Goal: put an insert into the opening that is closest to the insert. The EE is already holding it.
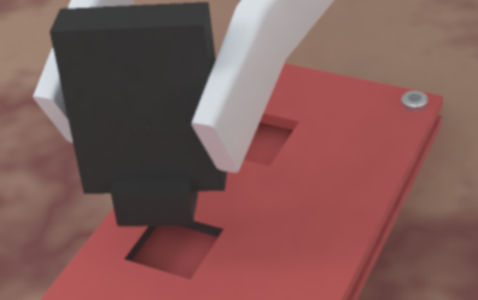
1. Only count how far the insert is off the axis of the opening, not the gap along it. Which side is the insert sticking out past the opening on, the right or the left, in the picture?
left
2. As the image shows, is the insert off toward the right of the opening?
No
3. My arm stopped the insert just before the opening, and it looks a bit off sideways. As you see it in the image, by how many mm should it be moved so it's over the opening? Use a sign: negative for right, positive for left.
-1.6 mm
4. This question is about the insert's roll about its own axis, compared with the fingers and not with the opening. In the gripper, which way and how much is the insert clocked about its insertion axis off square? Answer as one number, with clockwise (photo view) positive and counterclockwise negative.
-18°
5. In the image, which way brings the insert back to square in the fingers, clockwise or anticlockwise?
clockwise
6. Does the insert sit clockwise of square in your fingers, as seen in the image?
No
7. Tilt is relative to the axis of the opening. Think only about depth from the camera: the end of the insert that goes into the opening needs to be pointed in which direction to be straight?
Away from the camera
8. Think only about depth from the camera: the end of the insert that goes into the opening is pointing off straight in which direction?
Toward the camera
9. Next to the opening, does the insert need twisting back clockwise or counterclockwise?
clockwise
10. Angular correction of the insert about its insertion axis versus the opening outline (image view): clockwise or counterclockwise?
clockwise
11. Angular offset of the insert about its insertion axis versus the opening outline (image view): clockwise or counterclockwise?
counterclockwise
